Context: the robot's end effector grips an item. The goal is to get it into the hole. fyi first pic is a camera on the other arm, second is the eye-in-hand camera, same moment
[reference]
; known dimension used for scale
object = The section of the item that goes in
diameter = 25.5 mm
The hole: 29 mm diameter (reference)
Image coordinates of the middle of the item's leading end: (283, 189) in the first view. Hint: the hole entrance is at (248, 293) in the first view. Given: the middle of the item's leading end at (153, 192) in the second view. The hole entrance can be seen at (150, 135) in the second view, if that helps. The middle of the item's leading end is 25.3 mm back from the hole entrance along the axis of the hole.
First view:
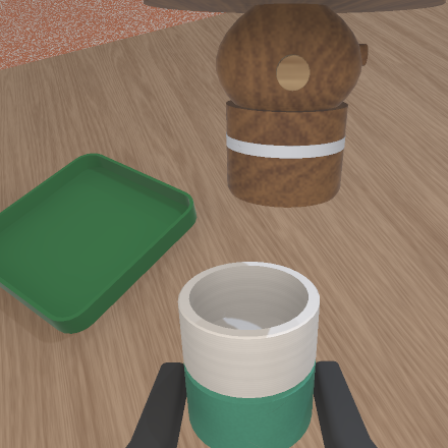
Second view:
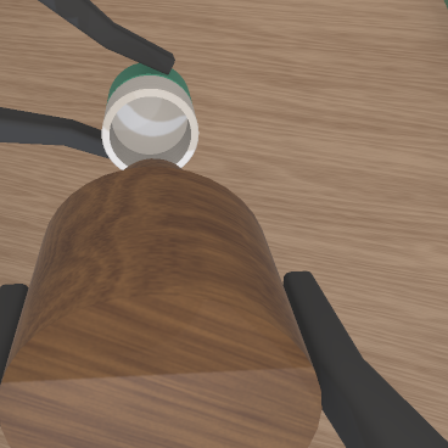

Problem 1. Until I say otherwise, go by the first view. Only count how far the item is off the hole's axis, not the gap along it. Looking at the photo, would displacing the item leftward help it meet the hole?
Yes
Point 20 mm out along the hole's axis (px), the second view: (151, 159)
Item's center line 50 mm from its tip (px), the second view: (157, 299)
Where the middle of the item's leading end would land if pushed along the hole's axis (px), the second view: (151, 159)
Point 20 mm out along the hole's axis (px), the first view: (247, 218)
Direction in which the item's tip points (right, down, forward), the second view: [-0.04, -0.43, 0.90]

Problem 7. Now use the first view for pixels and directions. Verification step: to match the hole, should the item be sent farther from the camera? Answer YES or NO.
NO

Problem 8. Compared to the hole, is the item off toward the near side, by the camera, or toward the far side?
Toward the far side, 4.6 mm.
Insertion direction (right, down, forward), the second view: [-0.04, -0.42, 0.91]

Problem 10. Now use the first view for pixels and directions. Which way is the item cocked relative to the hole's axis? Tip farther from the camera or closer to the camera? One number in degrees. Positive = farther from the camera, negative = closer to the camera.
-1
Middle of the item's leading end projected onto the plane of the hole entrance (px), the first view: (280, 284)

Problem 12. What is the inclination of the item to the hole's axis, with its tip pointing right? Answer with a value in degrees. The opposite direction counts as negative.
-1
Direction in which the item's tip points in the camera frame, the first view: [0.00, 0.91, 0.42]
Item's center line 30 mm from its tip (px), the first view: (288, 44)
